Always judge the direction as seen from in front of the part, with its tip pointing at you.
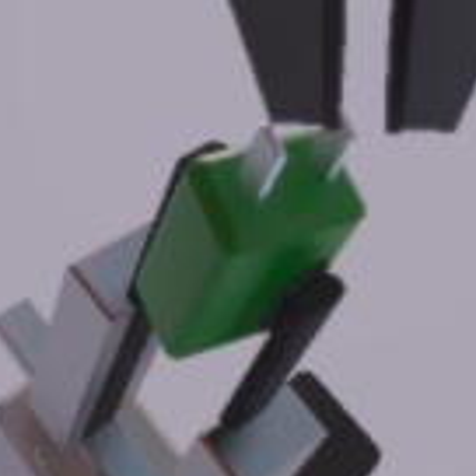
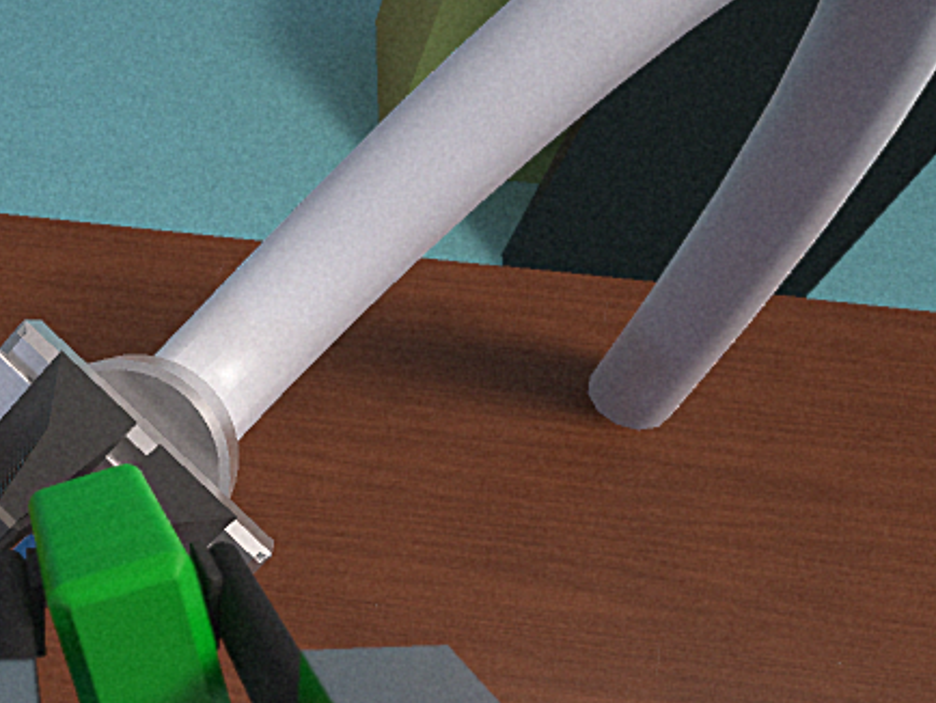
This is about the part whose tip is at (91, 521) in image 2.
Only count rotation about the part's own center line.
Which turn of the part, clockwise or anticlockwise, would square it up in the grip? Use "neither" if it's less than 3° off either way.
anticlockwise
